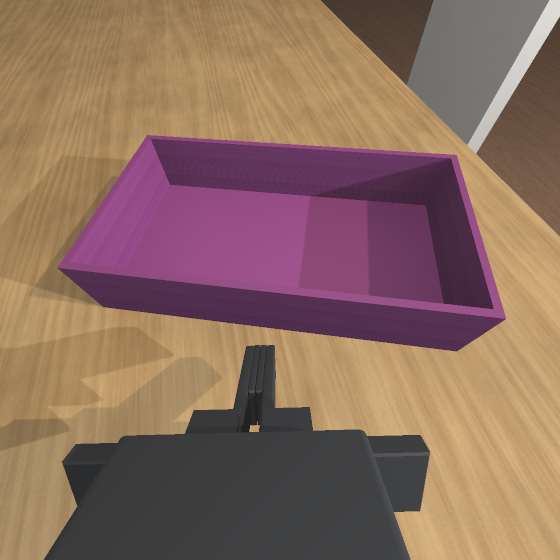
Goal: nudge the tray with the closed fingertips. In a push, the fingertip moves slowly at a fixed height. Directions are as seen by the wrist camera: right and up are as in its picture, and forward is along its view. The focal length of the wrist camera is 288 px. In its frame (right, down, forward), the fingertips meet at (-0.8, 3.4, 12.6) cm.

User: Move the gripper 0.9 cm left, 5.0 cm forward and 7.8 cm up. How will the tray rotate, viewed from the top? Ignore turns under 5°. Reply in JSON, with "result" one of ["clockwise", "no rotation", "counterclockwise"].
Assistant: {"result": "clockwise"}

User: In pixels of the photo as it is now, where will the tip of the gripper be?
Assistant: (251, 208)

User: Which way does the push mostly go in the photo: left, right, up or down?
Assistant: up

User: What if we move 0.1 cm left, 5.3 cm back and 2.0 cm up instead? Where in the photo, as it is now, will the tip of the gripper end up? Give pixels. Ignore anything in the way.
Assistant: (242, 336)
